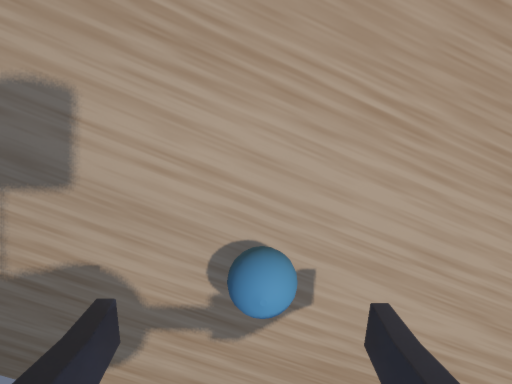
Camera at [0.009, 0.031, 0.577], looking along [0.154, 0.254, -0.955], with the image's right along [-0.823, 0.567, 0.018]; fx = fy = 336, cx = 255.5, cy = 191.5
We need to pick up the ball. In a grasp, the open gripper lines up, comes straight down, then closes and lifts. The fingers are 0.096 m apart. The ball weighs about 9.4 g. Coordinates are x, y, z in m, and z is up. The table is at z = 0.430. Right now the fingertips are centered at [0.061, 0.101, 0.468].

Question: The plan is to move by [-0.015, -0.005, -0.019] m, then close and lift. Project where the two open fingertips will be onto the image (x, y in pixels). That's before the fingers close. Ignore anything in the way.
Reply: [153, 265] and [376, 269]

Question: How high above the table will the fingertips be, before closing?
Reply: 0.018 m

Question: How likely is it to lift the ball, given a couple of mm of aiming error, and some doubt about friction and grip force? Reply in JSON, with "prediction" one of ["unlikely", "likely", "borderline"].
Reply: {"prediction": "likely"}

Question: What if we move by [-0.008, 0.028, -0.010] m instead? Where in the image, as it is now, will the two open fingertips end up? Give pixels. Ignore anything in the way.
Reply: [184, 342] and [406, 345]

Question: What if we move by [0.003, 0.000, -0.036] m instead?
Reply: [141, 275] and [337, 278]

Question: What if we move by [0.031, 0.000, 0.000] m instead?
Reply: [58, 359] and [300, 361]

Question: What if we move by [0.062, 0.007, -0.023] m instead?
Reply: [48, 362] and [247, 364]

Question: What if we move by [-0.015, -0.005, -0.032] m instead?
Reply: [162, 252] and [367, 256]

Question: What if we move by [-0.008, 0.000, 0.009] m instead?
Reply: [124, 328] and [394, 332]

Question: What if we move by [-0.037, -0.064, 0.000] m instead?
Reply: [71, 127] and [371, 135]
